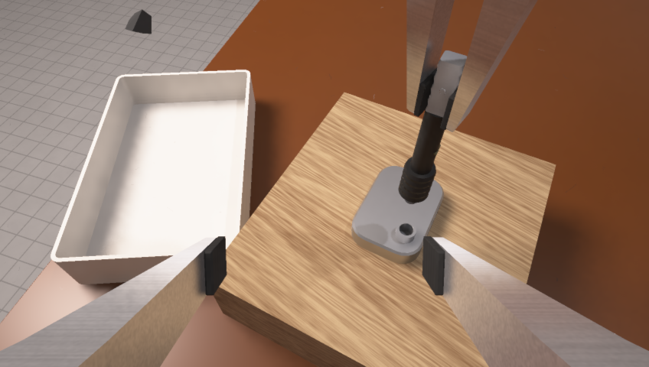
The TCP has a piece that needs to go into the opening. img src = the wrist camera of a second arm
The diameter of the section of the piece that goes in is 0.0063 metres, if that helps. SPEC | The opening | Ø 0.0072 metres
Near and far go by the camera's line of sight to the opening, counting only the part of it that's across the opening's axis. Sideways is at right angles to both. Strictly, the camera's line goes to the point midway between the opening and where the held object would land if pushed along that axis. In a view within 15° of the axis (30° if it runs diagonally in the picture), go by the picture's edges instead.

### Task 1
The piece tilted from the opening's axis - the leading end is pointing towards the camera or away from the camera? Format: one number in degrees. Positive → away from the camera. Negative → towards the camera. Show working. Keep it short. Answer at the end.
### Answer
Leading end at [410, 199]
50 mm back along its center line: [434, 123]
If it were straight, that would be at [432, 124]
The difference has a component of 0.8 px away from the camera
At about 1.81 px/mm, that's 0.8 / 1.81 = 0.4 mm
Its top leans asin(0.4 / 50) = 0° that way
Answer: 0
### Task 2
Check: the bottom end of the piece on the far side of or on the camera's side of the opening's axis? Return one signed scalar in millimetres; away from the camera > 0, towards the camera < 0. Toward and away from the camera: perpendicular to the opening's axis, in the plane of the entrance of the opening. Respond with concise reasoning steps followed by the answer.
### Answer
Leading end at [410, 199], opening at [406, 229]
Gap along the axis ≈ 23.9 mm
Pushed straight in, it lands at [403, 225]
Its miss has a component of 2.8 px away from the camera
Scale that way ≈ 1.61 px/mm
Offset = 2.8 / 1.61 = 1.7 mm
Answer: 1.7
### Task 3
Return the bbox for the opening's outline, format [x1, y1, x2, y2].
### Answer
[399, 223, 413, 235]
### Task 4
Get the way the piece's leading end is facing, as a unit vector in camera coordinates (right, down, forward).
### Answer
[-0.01, 0.61, 0.79]
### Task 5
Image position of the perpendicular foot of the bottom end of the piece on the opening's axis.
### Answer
[414, 203]
